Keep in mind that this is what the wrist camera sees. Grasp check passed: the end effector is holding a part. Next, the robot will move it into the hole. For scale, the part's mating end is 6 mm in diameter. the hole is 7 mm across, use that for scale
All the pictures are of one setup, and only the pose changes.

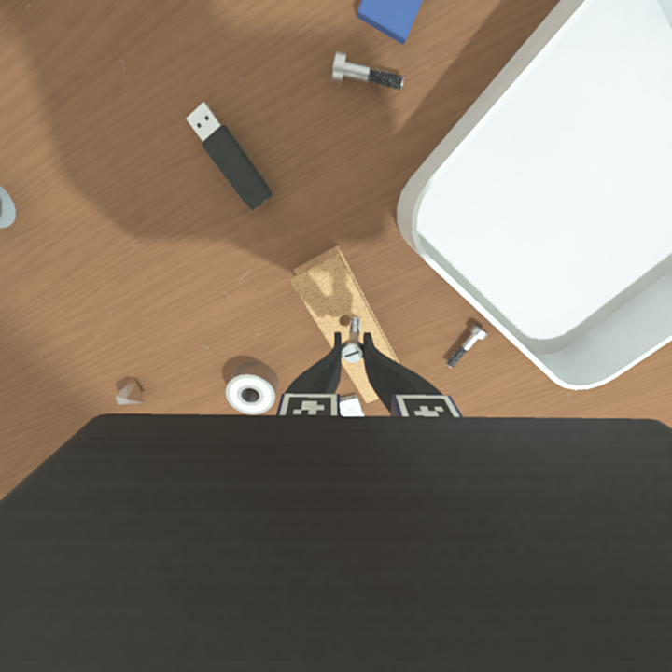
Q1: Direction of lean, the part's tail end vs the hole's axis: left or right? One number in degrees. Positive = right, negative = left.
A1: -7
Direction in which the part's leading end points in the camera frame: [0.11, -0.54, 0.84]

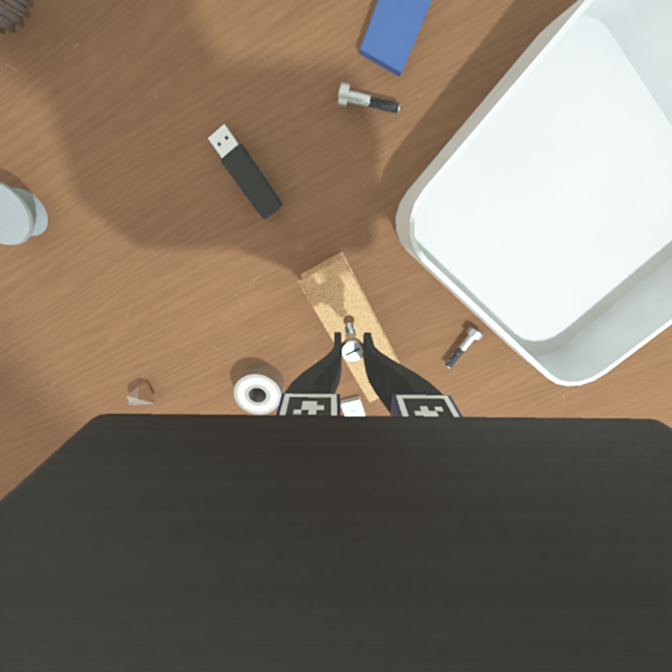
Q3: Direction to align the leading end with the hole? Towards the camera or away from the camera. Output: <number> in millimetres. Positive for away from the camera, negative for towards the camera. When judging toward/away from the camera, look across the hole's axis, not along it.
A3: 0
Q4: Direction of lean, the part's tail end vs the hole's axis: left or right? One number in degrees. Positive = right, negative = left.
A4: 0
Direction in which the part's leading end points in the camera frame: [-0.01, -0.39, 0.92]

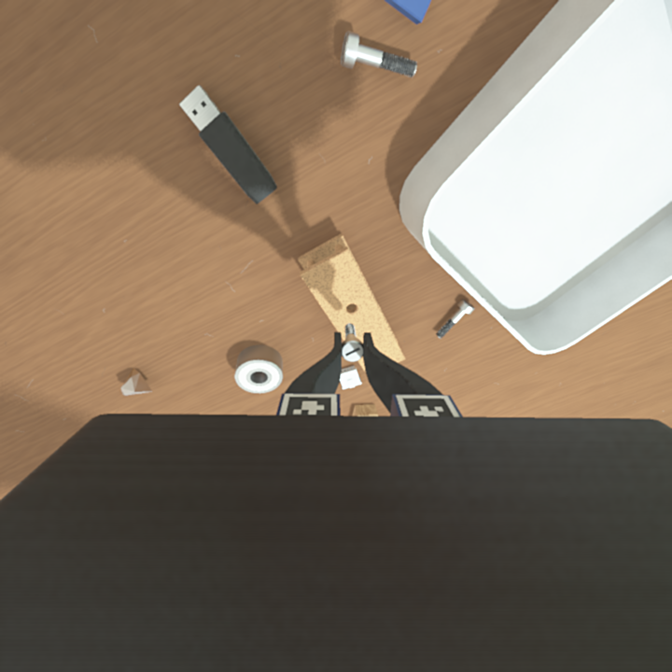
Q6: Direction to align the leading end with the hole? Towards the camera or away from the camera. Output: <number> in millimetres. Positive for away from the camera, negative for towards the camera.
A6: -2
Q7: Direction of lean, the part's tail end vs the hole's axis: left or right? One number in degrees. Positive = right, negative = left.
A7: -3
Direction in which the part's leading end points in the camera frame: [-0.01, -0.39, 0.92]

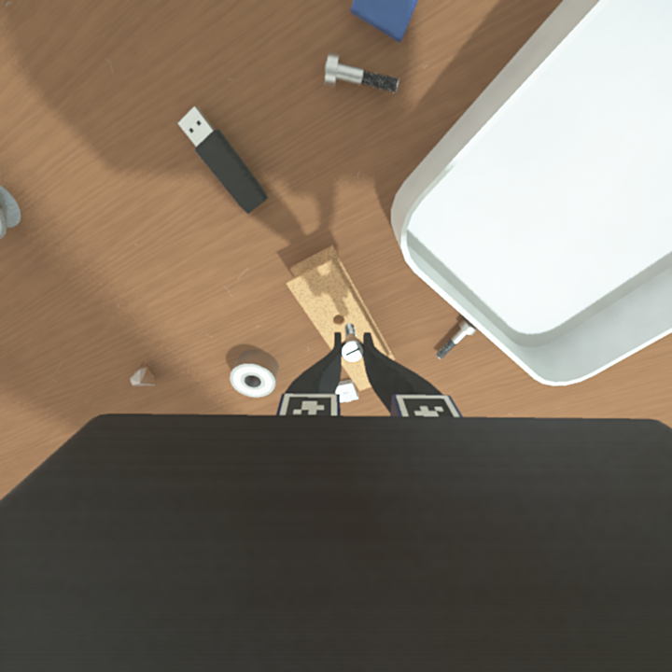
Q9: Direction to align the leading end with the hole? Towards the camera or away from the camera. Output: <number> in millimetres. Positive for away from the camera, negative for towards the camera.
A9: 1
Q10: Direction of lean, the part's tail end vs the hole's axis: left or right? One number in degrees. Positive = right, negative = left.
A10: 2
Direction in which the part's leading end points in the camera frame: [-0.01, -0.39, 0.92]

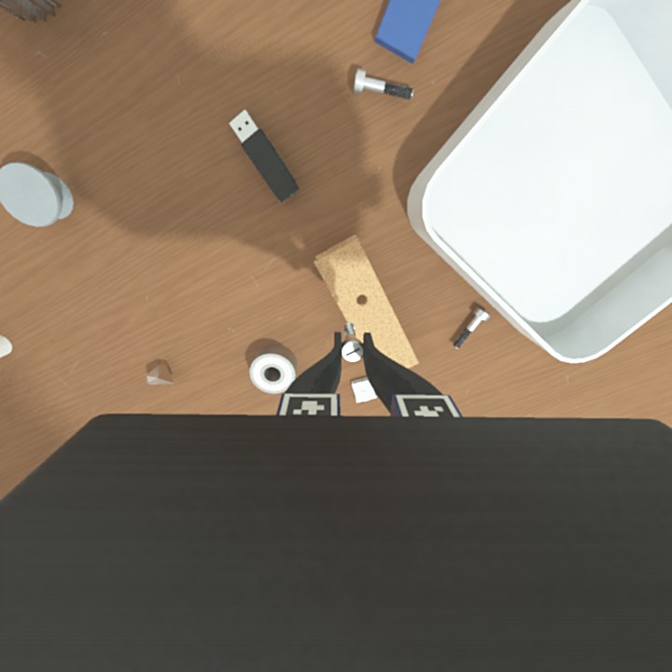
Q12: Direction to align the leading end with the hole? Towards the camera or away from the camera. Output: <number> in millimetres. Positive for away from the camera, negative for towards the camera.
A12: -7
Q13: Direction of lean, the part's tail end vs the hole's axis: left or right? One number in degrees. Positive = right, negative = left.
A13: 0
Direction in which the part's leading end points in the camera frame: [-0.02, -0.41, 0.91]

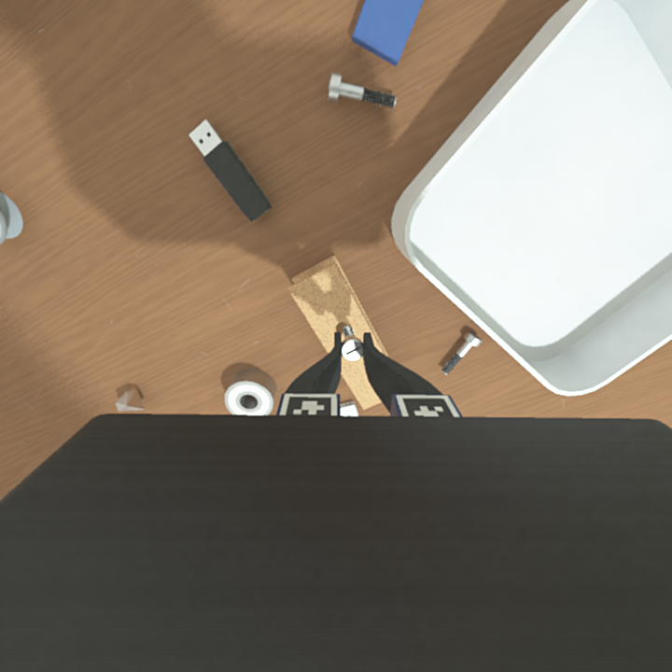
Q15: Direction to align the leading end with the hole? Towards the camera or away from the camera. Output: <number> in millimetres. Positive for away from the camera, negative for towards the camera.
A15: 0
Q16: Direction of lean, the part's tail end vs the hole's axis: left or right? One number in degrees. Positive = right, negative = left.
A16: 2
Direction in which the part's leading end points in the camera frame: [-0.04, -0.32, 0.95]

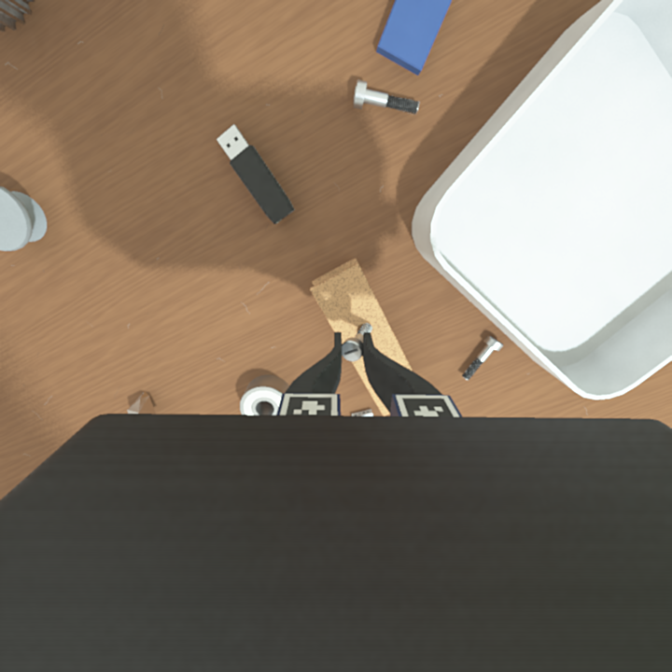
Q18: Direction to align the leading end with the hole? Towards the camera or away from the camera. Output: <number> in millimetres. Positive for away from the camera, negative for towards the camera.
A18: 1
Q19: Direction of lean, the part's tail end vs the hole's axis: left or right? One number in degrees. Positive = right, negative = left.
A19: -20
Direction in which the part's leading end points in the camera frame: [0.34, -0.39, 0.86]

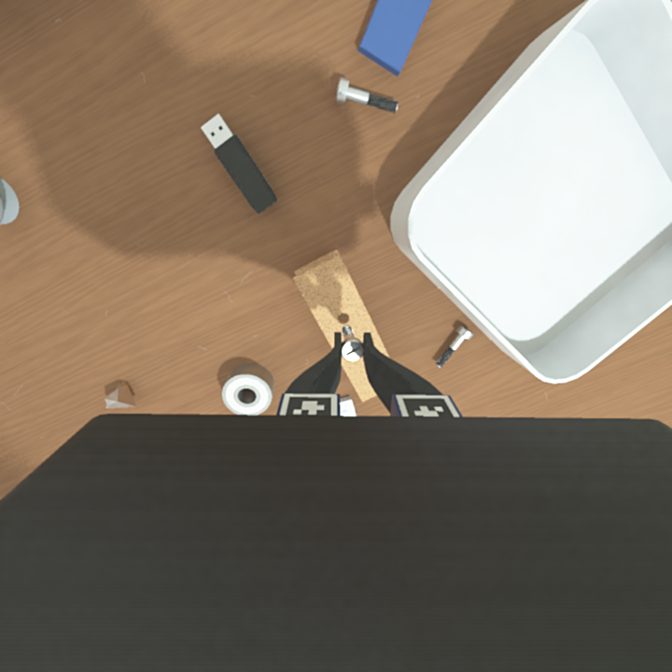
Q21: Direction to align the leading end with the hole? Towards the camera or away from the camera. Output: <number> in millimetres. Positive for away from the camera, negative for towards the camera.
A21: -3
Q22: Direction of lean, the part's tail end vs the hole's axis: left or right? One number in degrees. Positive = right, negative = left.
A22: 0
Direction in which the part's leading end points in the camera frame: [-0.06, -0.35, 0.94]
